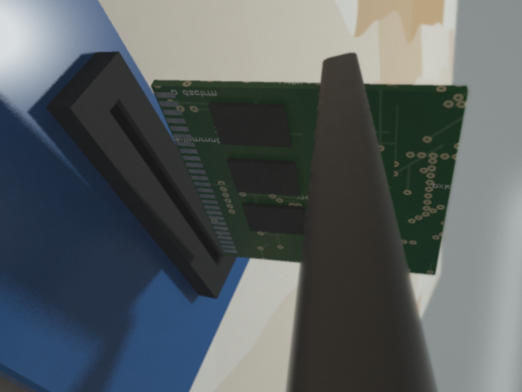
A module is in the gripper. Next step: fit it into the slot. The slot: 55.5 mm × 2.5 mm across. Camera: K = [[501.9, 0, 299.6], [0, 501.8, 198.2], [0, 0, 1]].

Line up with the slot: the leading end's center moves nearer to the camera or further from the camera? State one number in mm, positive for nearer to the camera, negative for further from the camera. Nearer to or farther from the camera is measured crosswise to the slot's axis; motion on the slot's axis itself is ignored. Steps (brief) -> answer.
Leading end at x=195, y=184, slot at x=176, y=196
Gap along the axis ≈ 10.8 mm
Pushed straight in, it lands at x=155, y=180
Its miss has a component of 22.7 px nearer to the camera
Scale that way ≈ 2.8 px/mm
Offset = 22.7 / 2.8 = 8.1 mm
So: -8.1
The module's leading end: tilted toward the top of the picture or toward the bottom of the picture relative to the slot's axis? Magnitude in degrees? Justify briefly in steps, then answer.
Leading end at x=195, y=184
50 mm back along its center line: x=435, y=199
If it were straight, that would be at x=432, y=208
The difference has a component of 10.6 px toward the top of the picture
At about 5.41 px/mm, that's 10.6 / 5.41 = 2.0 mm
Its back end leans asin(2.0 / 50) = 2° that way, so its leading end points toward the bottom of the picture
So: down, 2°
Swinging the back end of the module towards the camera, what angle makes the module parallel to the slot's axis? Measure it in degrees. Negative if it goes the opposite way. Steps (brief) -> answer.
If it were straight, the module would be seen about 54° from end-on
It's seen about 67° from end-on
Its back end leans 67 - 54 = 13° further from the camera, so its leading end points nearer to the camera
So: 13
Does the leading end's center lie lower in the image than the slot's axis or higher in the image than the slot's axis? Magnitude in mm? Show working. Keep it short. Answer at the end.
Leading end at x=195, y=184, slot at x=176, y=196
Gap along the axis ≈ 10.8 mm
Pushed straight in, it lands at x=155, y=180
Its miss has a component of 13.8 px toward the top of the picture
Scale that way ≈ 4.33 px/mm
Offset = 13.8 / 4.33 = 3.2 mm
So: higher, 3.2 mm
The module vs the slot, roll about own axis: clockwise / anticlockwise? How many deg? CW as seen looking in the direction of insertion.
0°
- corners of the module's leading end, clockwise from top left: x=154, y=83, x=225, y=249, x=223, y=254, x=151, y=89
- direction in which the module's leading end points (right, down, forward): [-0.98, -0.06, 0.20]
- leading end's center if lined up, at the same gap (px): x=214, y=201
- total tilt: 12°
